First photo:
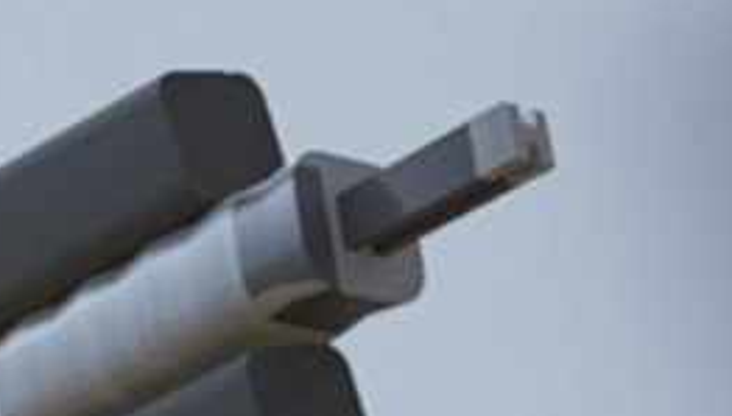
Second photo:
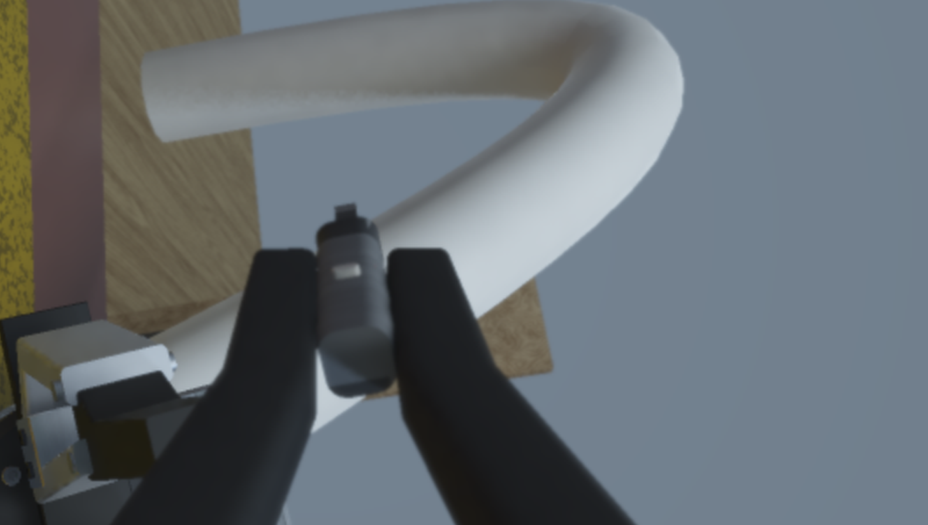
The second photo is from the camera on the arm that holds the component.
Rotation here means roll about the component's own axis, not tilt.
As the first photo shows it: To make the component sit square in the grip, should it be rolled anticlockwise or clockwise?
Anticlockwise
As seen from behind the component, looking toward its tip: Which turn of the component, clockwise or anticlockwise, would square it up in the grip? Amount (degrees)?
11.6° clockwise
